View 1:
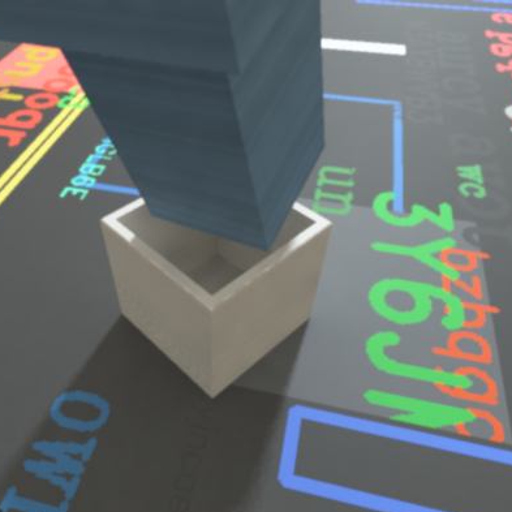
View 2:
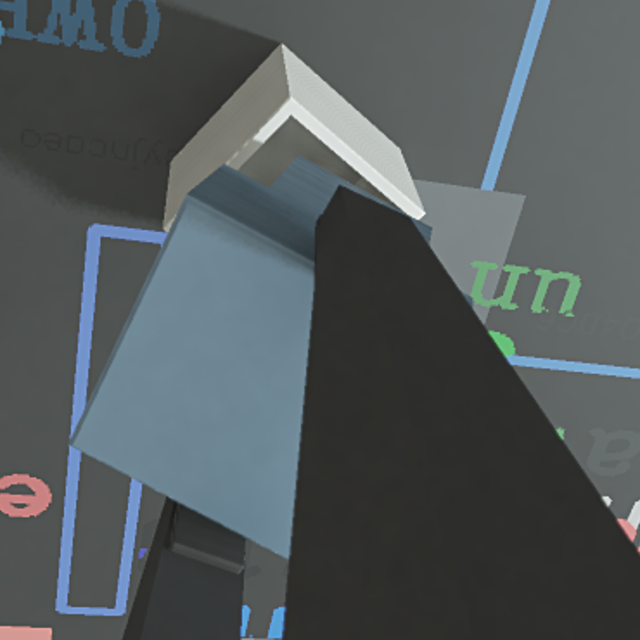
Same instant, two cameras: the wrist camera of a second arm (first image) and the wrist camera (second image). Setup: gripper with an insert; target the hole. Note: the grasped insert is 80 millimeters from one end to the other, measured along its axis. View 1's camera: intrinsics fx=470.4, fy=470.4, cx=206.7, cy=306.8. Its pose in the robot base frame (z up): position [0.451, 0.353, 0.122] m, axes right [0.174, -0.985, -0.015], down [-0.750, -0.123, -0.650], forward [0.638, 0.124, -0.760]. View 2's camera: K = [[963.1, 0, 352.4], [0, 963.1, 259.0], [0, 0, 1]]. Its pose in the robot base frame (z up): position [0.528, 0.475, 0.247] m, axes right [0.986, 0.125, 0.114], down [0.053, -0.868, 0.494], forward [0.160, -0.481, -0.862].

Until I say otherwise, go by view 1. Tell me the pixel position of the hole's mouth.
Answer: [215, 220]

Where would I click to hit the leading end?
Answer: [237, 182]

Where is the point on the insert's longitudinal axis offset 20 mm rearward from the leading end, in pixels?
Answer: [221, 124]

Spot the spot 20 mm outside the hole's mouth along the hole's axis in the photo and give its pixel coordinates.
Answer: [215, 154]

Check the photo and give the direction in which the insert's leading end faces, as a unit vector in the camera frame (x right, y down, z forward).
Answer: [0.24, 0.45, 0.86]

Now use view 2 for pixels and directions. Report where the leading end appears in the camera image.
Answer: [331, 254]

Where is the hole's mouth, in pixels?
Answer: [295, 221]

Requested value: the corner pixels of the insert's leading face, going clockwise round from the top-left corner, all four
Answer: [298, 155], [432, 227], [362, 348], [234, 280]

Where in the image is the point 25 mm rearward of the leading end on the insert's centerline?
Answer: [314, 288]

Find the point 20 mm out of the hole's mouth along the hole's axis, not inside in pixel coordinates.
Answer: [301, 263]

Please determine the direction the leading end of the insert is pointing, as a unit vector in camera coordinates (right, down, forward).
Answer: [0.12, -0.30, 0.95]

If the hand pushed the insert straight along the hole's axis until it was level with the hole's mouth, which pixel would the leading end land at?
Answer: [328, 240]

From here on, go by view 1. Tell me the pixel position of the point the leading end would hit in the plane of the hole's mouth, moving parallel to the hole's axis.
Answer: [236, 203]

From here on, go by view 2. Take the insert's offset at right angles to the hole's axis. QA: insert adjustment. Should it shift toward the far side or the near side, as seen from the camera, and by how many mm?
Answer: Near side, 6.6 mm

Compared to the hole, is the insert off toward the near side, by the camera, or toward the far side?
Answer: Toward the far side, 6.6 mm.

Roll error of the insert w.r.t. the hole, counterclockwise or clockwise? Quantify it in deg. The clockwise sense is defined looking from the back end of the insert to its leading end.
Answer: 17.0° counterclockwise

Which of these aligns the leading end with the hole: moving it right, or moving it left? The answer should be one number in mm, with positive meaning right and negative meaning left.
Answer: -7.1

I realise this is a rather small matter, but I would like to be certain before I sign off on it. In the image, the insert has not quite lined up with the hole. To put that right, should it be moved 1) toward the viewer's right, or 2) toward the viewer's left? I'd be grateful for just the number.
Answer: 2

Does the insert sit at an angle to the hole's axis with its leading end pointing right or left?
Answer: right

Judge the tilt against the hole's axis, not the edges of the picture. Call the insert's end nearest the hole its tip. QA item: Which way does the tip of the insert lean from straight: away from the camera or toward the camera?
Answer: The tip leans 14.2° away from the camera.

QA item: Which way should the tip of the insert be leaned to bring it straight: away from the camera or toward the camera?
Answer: The tip should be leaned 14.2° toward the camera.
